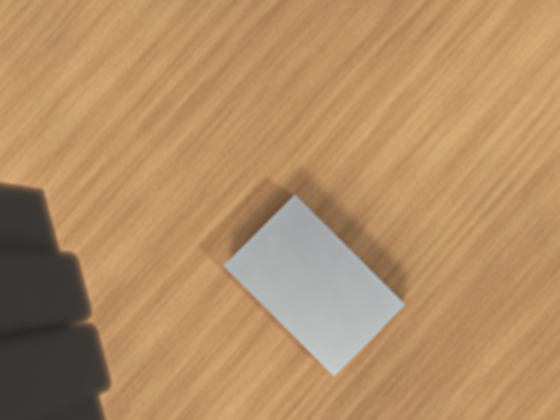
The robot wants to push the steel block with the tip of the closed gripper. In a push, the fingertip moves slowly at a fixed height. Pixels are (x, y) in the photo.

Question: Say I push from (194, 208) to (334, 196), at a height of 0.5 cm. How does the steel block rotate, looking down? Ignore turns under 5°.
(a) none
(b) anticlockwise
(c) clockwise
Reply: c
